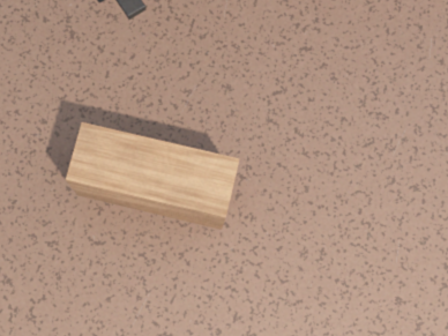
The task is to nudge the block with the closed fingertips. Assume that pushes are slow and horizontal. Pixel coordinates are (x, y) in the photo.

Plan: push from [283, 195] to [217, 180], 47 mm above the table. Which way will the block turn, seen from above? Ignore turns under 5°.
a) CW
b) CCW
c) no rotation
c
